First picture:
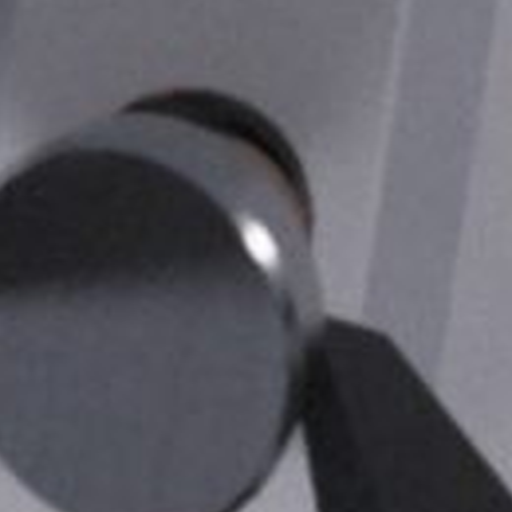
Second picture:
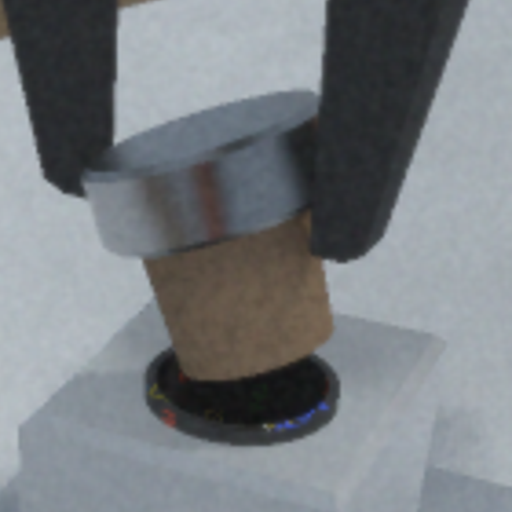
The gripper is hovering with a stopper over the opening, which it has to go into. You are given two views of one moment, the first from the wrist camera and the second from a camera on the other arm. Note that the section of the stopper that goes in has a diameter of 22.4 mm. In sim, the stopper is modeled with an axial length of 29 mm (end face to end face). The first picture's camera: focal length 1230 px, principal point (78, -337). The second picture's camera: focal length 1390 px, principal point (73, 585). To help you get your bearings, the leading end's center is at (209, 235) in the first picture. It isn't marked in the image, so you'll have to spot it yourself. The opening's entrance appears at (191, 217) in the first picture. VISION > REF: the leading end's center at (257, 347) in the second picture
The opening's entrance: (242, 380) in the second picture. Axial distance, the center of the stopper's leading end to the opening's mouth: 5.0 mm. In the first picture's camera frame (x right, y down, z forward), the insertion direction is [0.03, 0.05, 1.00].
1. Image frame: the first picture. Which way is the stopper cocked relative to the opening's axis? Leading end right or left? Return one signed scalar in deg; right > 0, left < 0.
+19

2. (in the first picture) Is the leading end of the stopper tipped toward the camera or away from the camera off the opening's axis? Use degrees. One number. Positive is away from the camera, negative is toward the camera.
+9

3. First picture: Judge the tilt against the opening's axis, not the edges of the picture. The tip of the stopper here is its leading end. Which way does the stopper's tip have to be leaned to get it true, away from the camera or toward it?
Toward

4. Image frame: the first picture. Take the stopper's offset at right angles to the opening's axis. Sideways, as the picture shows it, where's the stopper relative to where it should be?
Too far right

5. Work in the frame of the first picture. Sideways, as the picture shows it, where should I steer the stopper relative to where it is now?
Further left

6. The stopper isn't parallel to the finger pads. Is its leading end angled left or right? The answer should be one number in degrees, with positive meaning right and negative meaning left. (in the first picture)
+21
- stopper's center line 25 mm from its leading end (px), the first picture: (126, 319)
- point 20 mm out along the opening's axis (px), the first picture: (203, 305)
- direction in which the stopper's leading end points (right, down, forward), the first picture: [0.38, 0.14, 0.91]
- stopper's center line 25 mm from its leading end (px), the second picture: (207, 161)
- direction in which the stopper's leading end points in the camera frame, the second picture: [0.30, 0.86, 0.42]
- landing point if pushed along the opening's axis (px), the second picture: (253, 381)
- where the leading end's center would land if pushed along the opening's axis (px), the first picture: (206, 215)

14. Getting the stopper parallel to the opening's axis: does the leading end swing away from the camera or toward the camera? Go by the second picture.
away

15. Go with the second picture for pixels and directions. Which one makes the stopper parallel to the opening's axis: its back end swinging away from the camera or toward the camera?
toward
